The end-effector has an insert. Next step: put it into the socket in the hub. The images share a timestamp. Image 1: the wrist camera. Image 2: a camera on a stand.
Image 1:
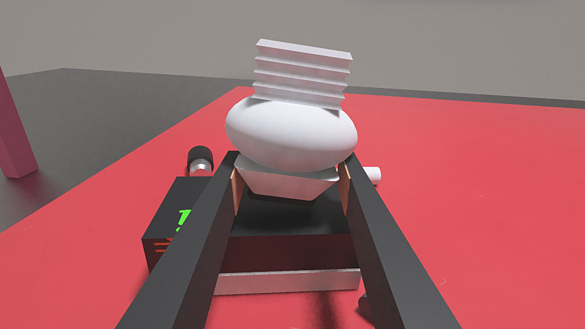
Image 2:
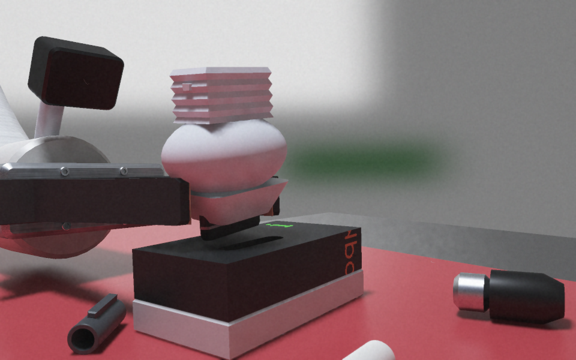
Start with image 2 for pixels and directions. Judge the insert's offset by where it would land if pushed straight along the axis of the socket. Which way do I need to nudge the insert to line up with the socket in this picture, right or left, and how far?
Right, 8 mm

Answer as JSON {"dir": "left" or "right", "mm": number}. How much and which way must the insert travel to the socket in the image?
{"dir": "right", "mm": 8}

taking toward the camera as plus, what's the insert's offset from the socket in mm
-9 mm

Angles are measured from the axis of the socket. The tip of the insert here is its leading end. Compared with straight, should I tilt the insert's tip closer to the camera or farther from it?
Closer to the camera.

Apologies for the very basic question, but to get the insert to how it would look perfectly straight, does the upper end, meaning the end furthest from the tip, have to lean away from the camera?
Yes

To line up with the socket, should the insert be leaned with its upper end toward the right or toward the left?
Its upper end should be leaned toward the right.
